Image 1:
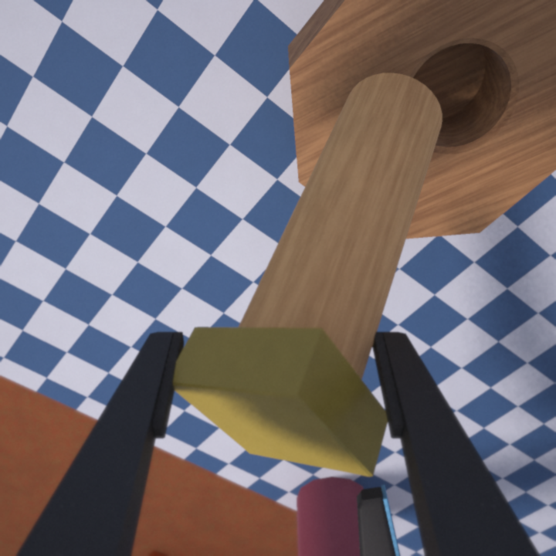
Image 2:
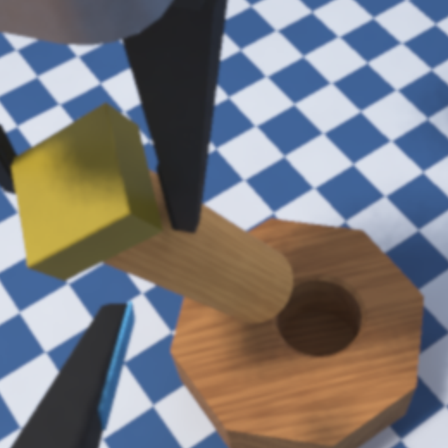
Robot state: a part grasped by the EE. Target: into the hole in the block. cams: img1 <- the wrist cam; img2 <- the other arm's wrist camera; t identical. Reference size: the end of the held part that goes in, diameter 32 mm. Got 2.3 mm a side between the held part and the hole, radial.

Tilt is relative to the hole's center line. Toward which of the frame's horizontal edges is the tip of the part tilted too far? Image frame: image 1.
Toward the top edge

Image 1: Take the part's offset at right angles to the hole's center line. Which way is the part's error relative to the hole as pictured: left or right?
Left

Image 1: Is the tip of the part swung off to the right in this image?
Yes.
